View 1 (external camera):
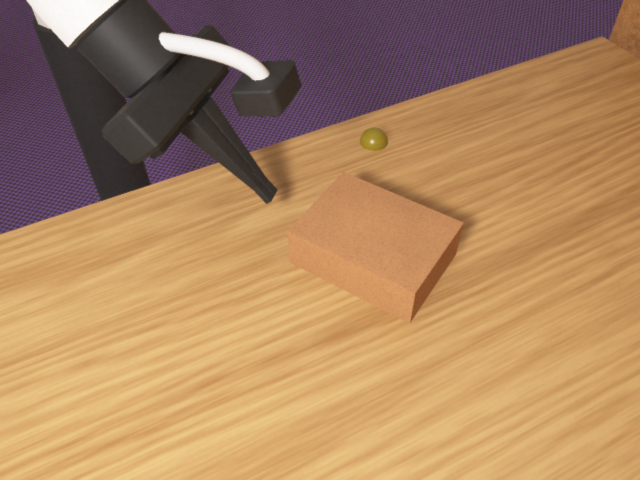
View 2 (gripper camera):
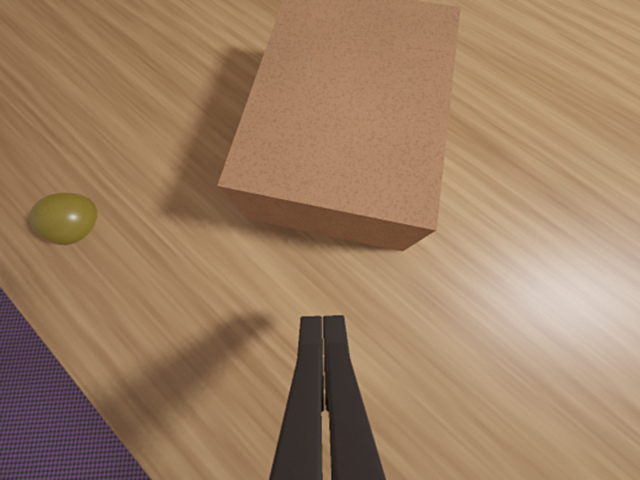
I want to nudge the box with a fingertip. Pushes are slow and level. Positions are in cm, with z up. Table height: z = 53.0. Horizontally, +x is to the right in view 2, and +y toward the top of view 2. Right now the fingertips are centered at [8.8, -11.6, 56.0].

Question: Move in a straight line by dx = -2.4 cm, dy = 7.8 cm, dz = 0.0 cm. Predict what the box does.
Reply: It slides, and turns clockwise by about 15° (seen from above).

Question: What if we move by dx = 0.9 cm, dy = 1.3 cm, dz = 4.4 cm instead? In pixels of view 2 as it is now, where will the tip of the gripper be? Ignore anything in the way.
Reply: [357, 279]

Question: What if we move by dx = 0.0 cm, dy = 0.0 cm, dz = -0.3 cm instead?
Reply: [322, 320]
